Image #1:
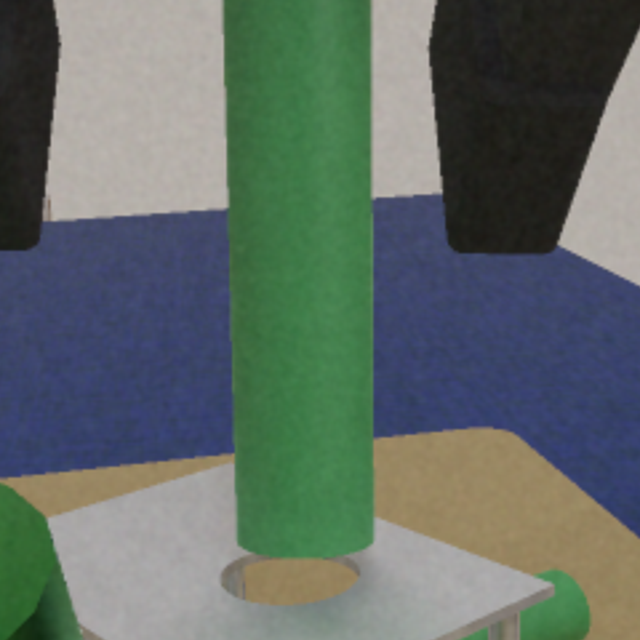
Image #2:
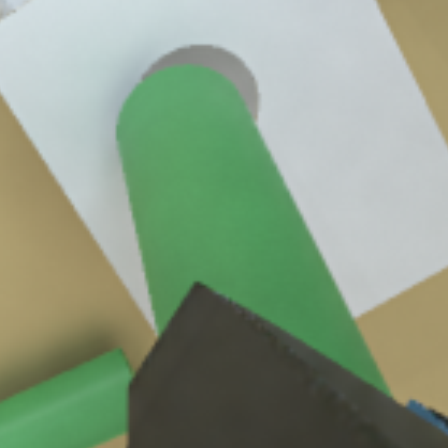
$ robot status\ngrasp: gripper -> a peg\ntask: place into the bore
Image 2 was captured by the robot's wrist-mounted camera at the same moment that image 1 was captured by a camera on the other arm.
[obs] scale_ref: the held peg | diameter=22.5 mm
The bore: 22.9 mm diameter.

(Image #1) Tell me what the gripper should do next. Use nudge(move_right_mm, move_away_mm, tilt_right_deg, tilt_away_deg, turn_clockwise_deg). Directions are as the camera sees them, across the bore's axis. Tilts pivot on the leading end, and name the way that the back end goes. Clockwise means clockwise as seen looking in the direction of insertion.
nudge(-2.9, -2.2, -2, -7, 0)
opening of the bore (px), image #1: (289, 574)
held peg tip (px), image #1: (305, 539)
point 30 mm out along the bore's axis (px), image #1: (279, 398)
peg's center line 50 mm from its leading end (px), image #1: (300, 230)
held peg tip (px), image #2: (180, 128)
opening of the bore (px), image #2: (194, 110)
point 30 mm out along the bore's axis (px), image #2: (230, 151)
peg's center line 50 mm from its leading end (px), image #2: (223, 249)
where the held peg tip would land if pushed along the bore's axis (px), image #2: (175, 121)
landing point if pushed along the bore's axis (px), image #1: (306, 567)
